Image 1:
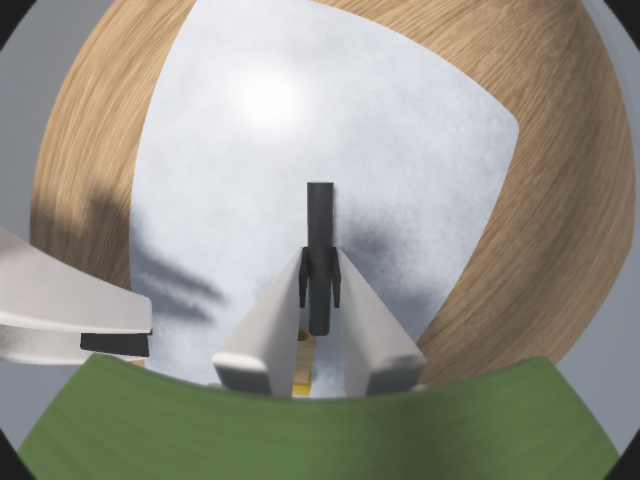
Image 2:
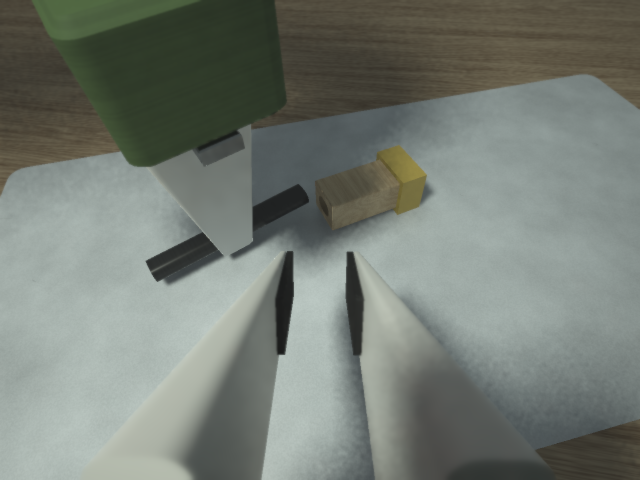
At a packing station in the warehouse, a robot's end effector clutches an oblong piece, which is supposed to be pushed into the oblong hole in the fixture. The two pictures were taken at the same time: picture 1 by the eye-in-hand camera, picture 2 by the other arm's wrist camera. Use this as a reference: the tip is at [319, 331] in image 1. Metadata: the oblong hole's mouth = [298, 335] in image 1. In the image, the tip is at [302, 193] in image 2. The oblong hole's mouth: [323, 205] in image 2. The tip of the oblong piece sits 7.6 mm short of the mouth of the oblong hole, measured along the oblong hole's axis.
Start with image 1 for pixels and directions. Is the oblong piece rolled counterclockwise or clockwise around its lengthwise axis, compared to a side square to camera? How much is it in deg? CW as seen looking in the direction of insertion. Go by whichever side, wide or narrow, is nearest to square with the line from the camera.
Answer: 0°
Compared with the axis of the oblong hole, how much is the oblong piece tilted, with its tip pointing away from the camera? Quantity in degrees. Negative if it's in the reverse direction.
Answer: -1
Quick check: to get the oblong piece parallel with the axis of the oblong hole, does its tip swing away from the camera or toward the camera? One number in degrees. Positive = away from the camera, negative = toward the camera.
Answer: 1
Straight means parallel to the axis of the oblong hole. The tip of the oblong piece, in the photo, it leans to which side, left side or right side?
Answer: right
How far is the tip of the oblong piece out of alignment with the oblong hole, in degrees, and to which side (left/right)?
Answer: 10 degrees, right
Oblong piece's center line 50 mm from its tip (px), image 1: [319, 262]
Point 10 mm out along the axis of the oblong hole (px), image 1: [300, 324]
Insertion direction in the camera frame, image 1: [-0.17, 0.93, 0.34]
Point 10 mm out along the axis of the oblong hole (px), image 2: [307, 211]
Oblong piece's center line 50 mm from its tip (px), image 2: [226, 232]
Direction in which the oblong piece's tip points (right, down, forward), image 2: [0.83, -0.47, 0.29]
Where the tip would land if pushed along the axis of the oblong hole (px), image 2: [314, 189]
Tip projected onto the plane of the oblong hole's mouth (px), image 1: [317, 339]
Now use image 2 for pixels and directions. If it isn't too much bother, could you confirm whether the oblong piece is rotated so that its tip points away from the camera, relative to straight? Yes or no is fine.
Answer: Yes
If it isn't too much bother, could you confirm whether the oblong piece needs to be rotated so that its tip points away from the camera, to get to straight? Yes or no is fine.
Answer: No
